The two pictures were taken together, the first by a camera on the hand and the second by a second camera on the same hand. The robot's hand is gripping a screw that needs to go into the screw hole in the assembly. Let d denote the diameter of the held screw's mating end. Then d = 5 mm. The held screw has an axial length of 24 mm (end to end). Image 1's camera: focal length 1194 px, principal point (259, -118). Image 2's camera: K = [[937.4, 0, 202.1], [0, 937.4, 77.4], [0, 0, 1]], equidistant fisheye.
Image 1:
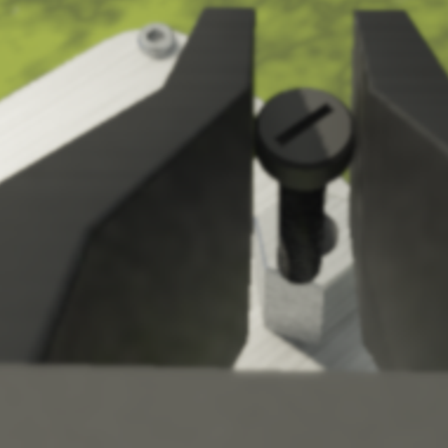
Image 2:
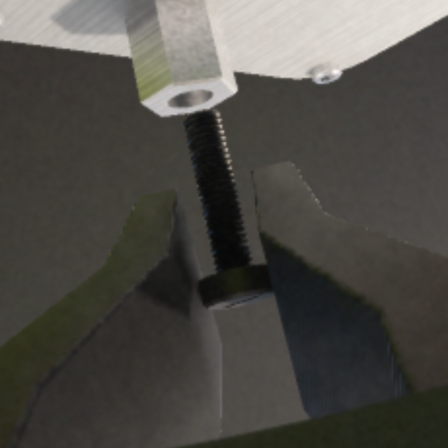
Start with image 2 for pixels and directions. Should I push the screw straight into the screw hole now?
No. Shift the screw 1 mm left and 7 mm to the far side. Then guide it straight in.
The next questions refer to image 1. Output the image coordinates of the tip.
(299, 265)
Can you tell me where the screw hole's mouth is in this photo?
(311, 233)
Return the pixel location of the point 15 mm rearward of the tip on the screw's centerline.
(302, 183)
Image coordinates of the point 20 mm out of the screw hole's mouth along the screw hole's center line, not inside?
(316, 125)
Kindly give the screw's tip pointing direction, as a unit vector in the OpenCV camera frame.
[0.00, 0.75, 0.66]
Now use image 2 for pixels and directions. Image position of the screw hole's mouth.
(190, 99)
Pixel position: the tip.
(200, 115)
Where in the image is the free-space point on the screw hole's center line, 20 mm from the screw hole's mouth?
(220, 239)
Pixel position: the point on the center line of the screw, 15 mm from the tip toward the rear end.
(225, 227)
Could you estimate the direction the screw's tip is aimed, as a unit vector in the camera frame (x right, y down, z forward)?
[-0.20, -0.91, 0.35]
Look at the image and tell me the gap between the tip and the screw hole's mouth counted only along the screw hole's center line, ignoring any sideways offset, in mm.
5
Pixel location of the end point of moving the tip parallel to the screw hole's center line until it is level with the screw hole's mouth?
(193, 80)
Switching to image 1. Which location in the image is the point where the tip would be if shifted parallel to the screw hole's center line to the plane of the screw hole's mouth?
(298, 289)
